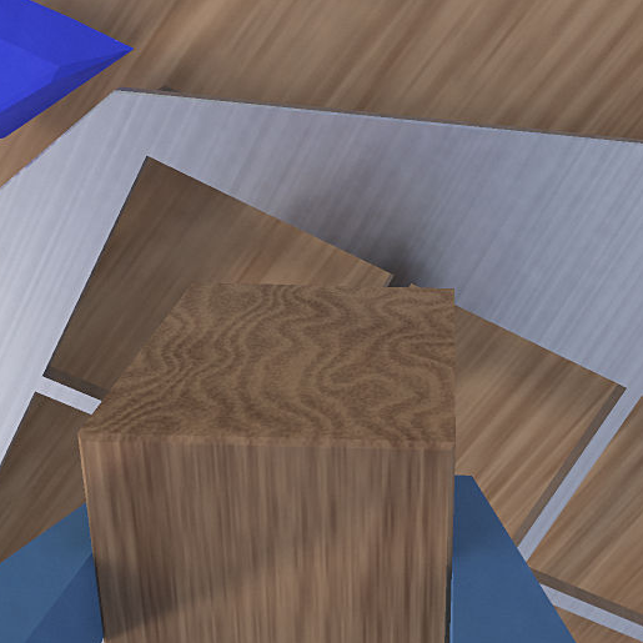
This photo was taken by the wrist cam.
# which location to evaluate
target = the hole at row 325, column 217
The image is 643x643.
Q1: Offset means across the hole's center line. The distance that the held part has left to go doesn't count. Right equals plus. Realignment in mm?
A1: -23.9 mm
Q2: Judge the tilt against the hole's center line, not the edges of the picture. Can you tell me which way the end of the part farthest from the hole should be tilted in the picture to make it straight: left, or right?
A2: Right
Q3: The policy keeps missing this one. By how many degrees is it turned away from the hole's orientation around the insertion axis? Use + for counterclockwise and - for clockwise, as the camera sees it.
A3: 28.0°
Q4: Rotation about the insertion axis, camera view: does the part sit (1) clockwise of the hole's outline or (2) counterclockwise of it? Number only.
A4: 2
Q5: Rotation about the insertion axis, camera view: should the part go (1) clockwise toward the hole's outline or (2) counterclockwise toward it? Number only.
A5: 1
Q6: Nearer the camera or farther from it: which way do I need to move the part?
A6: Nearer the camera.
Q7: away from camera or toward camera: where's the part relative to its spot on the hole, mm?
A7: away from camera, 3.6 mm
